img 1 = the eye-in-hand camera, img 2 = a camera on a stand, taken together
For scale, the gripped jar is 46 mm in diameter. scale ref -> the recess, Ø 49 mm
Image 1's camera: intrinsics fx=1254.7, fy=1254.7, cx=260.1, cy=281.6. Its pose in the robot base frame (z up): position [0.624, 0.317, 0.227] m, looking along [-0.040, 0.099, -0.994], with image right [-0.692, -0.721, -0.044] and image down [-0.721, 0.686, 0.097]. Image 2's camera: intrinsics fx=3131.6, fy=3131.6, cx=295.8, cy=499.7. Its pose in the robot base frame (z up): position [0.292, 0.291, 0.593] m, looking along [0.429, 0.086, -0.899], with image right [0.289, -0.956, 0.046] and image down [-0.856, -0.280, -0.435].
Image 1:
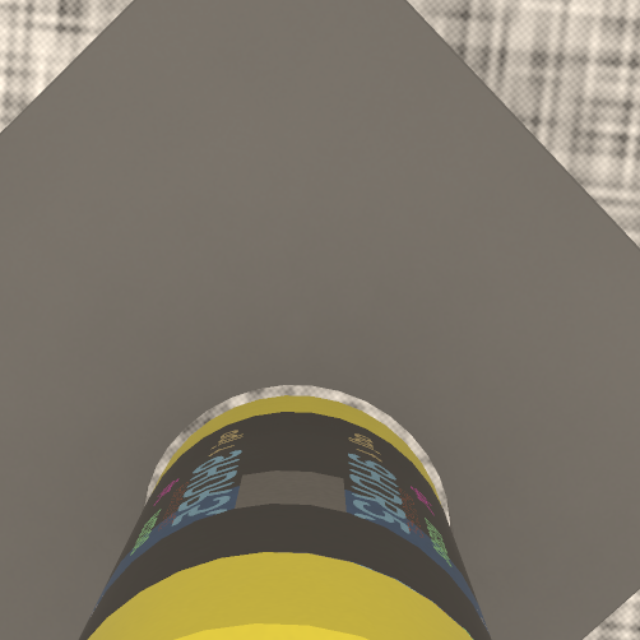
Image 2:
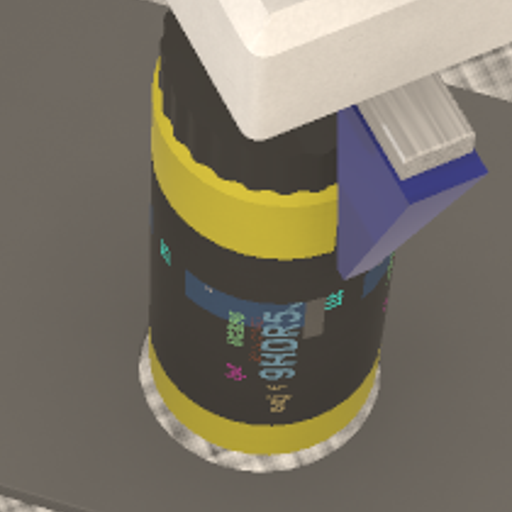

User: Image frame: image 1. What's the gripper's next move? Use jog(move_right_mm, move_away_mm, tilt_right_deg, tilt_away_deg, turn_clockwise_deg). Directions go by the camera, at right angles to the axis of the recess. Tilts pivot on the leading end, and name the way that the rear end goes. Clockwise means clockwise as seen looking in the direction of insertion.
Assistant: jog(0.0, 0.6, 0, 0, 0)
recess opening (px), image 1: x=295, y=540
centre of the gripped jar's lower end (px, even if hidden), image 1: x=295, y=540
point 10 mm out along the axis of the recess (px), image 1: x=294, y=560
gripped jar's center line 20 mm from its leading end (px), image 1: x=292, y=583
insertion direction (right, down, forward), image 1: [0.04, -0.10, 0.99]
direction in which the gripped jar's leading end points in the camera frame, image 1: [0.04, -0.09, 0.99]
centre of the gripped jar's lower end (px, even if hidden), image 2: x=263, y=357
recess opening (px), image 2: x=260, y=362
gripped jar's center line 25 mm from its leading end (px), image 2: x=268, y=296
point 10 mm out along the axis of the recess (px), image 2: x=262, y=339
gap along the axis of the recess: 2 mm
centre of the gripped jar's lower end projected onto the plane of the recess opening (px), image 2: x=263, y=361
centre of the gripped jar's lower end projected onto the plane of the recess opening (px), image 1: x=295, y=536
